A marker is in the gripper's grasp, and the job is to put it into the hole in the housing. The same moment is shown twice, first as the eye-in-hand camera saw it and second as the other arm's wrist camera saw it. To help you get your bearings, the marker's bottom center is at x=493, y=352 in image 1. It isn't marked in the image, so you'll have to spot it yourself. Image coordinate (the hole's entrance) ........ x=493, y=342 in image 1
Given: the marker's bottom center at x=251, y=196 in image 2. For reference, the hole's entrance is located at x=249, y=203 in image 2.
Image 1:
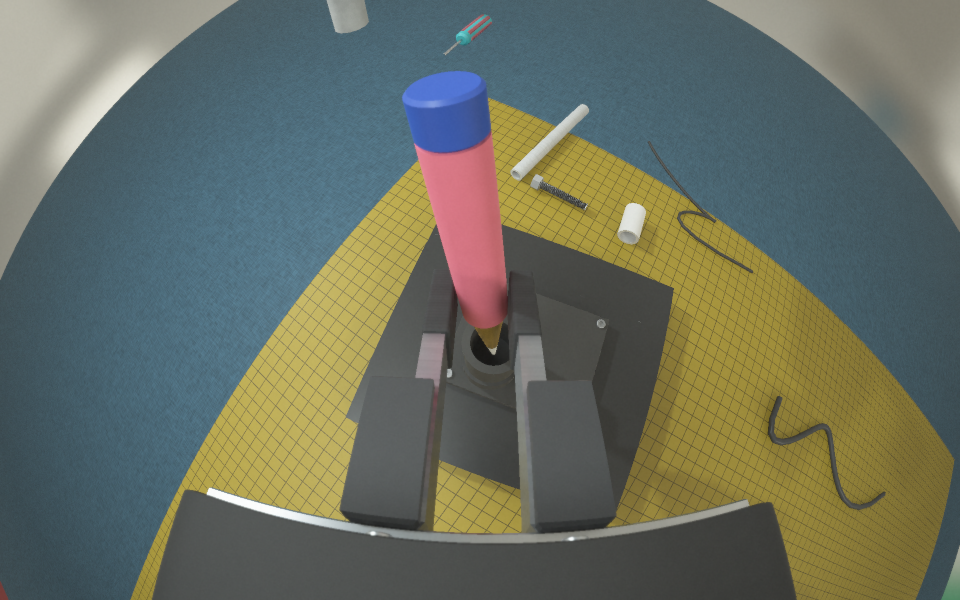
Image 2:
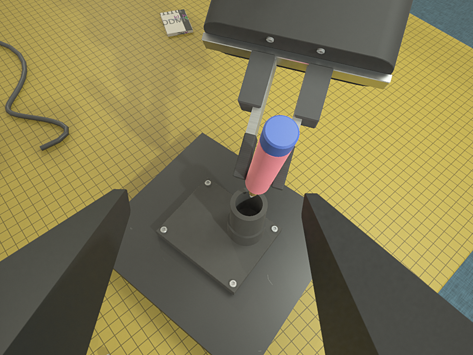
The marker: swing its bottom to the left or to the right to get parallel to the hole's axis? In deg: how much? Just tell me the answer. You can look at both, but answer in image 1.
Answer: Left, 6°
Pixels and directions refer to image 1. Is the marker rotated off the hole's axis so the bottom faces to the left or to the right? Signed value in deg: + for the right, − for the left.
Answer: 6
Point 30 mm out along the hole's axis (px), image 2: x=251, y=185
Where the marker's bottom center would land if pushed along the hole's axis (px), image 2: x=250, y=197
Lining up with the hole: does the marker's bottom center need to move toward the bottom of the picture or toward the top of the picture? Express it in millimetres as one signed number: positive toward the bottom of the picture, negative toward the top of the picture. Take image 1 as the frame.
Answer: -5.8
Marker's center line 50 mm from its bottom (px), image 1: x=482, y=295
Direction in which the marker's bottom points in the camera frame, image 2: [-0.07, 0.30, 0.95]
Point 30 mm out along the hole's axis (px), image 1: x=496, y=325
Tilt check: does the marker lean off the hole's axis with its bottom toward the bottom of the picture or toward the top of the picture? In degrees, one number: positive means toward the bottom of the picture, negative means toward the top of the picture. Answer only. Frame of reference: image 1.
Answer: 13
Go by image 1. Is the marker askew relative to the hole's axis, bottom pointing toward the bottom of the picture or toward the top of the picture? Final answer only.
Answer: Down
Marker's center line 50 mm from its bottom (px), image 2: x=259, y=178
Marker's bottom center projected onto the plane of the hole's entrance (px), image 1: x=493, y=354
